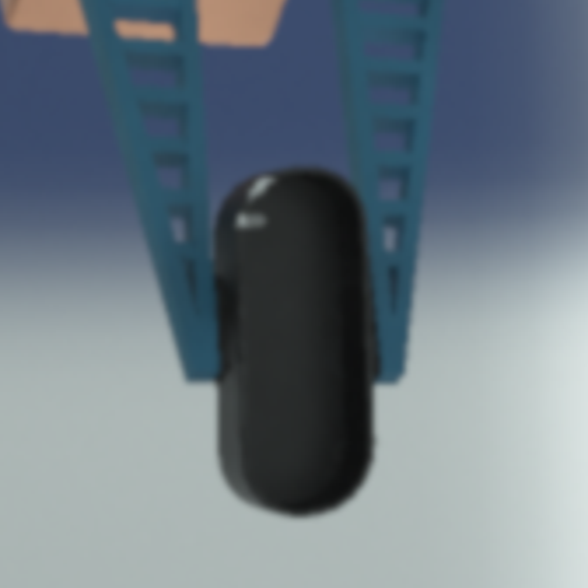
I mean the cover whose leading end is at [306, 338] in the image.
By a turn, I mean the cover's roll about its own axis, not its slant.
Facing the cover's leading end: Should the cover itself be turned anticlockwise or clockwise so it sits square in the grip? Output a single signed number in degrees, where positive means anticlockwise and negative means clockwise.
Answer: -6

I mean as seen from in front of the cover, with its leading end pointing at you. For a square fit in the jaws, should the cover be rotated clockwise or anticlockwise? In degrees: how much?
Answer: Clockwise, 6°

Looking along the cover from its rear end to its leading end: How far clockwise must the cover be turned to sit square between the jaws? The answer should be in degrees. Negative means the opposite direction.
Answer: -6

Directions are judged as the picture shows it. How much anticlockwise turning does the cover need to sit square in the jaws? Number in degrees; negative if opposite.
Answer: -6
